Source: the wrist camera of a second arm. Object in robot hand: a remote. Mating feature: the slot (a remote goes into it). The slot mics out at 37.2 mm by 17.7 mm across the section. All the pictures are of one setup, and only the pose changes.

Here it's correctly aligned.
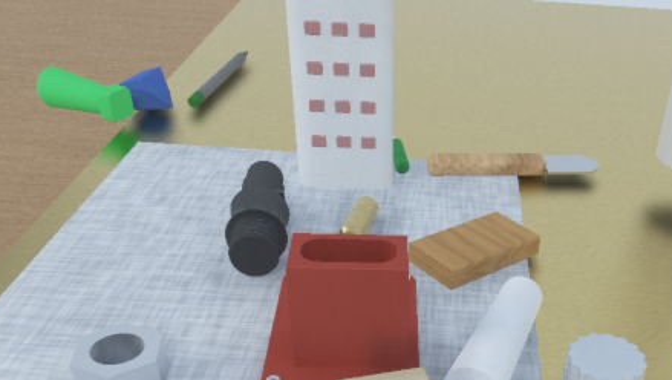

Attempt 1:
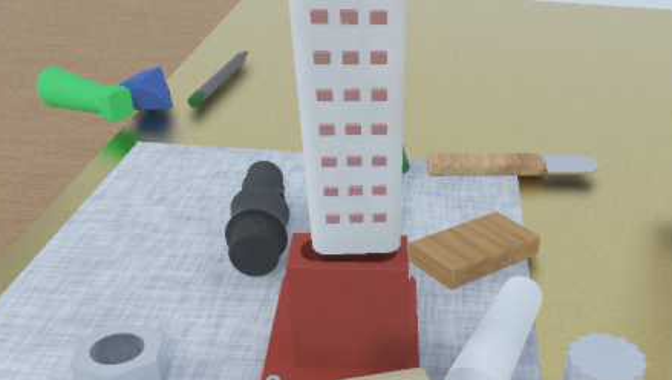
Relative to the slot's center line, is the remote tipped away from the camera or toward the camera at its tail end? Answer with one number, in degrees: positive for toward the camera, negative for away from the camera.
11
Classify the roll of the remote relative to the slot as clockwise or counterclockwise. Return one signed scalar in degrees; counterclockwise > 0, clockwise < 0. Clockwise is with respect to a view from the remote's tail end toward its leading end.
5
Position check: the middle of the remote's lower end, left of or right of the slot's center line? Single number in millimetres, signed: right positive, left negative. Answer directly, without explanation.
3.1
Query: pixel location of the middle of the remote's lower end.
(356, 241)
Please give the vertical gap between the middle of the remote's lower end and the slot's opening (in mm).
4.6 mm

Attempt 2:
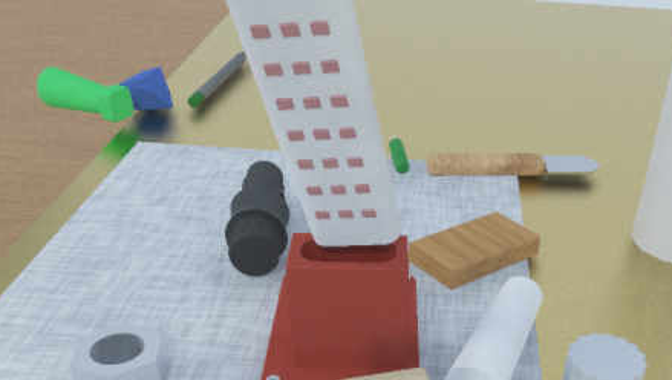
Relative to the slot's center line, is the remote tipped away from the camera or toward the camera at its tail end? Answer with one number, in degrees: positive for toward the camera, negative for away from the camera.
19
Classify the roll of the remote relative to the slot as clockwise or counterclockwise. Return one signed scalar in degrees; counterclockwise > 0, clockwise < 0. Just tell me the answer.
-6
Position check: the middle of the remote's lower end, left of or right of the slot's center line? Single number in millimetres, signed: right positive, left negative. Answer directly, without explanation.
3.4
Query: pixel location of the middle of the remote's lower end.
(357, 231)
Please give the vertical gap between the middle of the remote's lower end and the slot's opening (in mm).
8.5 mm

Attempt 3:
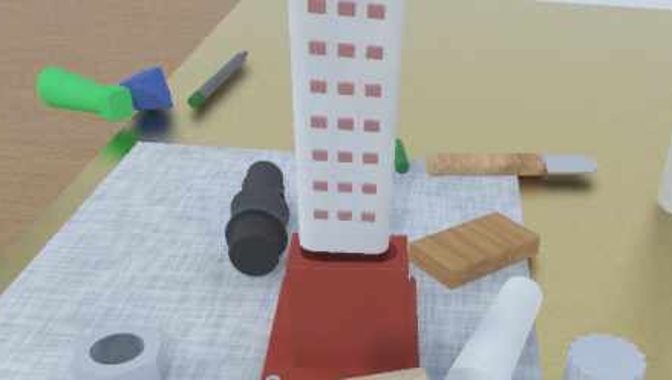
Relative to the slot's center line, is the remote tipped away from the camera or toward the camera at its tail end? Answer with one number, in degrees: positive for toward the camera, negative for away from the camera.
10
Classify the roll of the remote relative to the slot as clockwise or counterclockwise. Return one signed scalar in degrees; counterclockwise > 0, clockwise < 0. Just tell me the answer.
2
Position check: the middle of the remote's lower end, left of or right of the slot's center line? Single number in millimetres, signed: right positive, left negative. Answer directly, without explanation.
-1.5
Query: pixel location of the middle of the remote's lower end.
(344, 240)
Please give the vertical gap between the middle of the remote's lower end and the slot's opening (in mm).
5.9 mm

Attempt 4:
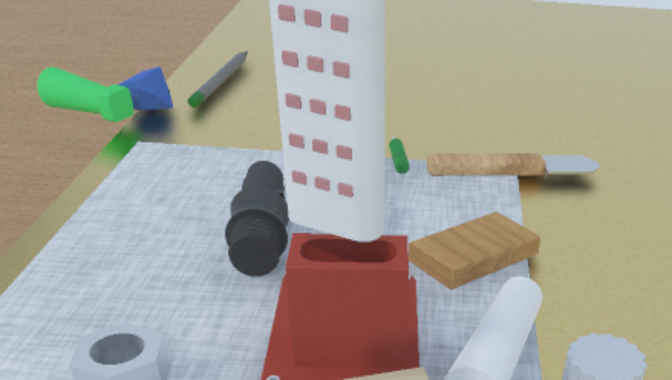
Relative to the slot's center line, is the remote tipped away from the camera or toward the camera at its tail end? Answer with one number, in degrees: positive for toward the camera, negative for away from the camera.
0
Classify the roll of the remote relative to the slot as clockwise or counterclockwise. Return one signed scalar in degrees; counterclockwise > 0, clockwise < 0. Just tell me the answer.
-27
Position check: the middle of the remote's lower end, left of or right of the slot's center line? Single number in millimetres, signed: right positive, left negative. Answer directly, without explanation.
-4.0
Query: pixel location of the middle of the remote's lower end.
(336, 223)
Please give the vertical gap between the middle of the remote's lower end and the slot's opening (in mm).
27.2 mm

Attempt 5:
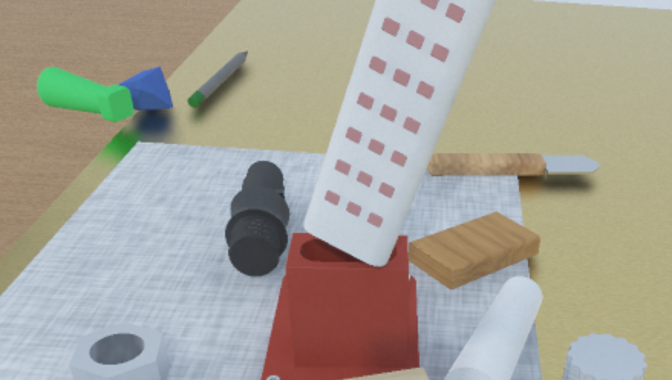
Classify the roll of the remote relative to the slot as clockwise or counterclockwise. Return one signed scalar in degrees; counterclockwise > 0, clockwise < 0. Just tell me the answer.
-19
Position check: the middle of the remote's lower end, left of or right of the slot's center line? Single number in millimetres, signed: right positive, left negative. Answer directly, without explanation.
-0.8
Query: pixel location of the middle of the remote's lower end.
(346, 241)
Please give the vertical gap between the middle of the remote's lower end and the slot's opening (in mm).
9.2 mm
